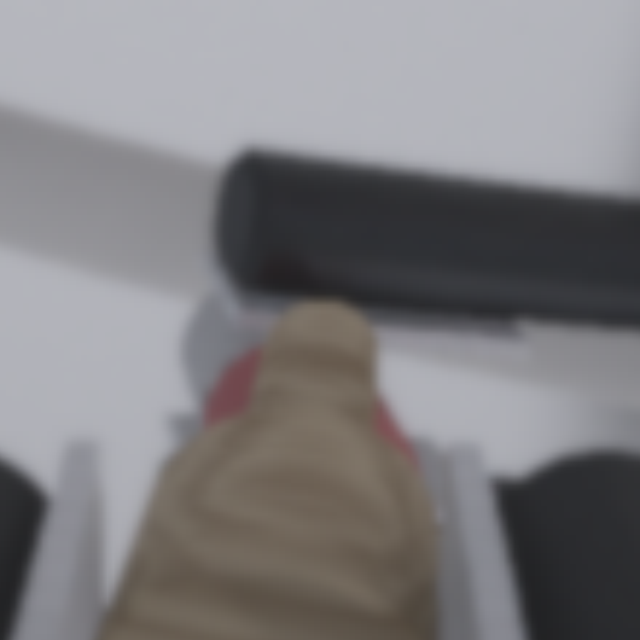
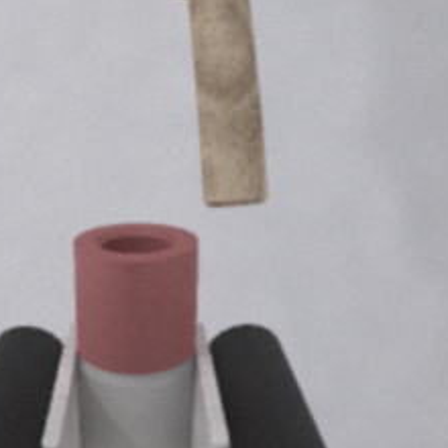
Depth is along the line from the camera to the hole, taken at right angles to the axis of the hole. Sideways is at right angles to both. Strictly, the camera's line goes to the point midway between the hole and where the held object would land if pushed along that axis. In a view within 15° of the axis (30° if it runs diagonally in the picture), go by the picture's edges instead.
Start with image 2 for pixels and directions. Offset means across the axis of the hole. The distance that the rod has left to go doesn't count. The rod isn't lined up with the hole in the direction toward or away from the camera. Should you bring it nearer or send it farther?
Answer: Nearer

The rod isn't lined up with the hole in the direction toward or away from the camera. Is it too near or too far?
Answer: Too far

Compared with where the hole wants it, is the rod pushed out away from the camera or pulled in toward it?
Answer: Pushed out

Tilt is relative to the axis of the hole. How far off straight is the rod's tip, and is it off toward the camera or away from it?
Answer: 14°, toward the camera

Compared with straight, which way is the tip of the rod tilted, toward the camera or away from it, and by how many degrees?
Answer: Toward the camera, 14°

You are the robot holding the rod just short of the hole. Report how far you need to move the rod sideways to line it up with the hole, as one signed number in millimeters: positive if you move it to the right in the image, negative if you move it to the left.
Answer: -11.7 mm

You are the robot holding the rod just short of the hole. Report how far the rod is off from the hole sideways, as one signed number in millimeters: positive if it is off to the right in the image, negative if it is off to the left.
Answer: +11.7 mm

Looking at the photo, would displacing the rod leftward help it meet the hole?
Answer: Yes

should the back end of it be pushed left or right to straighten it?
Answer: right

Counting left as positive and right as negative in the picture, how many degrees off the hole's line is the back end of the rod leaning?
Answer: 4°

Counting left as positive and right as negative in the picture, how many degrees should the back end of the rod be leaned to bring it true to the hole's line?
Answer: -4°
